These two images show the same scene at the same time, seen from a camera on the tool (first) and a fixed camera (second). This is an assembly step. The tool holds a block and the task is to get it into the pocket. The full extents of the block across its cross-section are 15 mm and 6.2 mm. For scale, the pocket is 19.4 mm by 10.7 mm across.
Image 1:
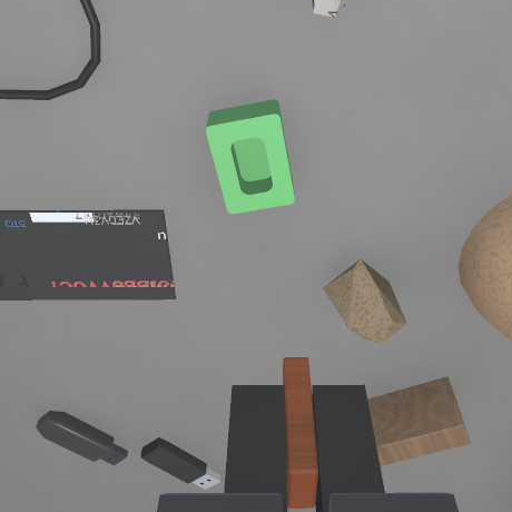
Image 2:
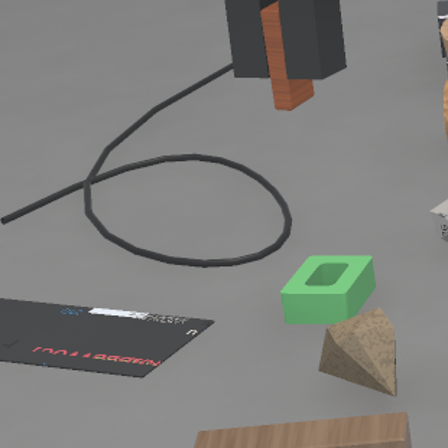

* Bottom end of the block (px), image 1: (295,375)
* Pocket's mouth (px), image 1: (252,167)
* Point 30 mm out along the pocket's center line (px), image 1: (251,218)
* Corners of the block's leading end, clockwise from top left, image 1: (285,357), (305,357), (303,393), (284,393)
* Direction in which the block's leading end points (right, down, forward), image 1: [-0.01, -0.66, 0.75]
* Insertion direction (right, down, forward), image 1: [-0.01, -0.66, 0.75]
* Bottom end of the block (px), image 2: (295,103)
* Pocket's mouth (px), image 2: (327,274)
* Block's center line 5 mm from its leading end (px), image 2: (292,88)
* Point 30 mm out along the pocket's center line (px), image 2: (315,191)
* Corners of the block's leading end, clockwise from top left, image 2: (277,110), (298,96), (312,96), (291,110)
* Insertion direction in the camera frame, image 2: [0.08, 0.92, 0.38]
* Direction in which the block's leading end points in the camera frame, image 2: [0.08, 0.92, 0.38]
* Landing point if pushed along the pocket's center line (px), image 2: (324,303)
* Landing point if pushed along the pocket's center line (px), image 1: (285,224)
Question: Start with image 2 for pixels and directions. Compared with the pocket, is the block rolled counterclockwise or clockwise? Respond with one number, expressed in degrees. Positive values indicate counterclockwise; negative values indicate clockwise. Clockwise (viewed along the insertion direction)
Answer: -10.2
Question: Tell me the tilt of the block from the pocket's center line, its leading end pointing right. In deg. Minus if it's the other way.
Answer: 0.0
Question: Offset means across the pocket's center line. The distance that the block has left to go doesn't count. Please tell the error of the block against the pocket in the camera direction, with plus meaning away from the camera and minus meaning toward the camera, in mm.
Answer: -24.4 mm
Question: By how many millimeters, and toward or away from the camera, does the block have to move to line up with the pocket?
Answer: 24.4 mm away from the camera.
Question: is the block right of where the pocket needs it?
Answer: no
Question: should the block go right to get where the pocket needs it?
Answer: yes
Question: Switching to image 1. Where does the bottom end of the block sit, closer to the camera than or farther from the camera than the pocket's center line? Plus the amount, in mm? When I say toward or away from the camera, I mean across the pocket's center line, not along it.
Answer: 22.1 mm farther
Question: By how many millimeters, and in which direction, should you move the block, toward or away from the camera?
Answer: 22.1 mm toward the camera
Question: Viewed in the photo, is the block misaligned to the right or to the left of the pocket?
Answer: Right
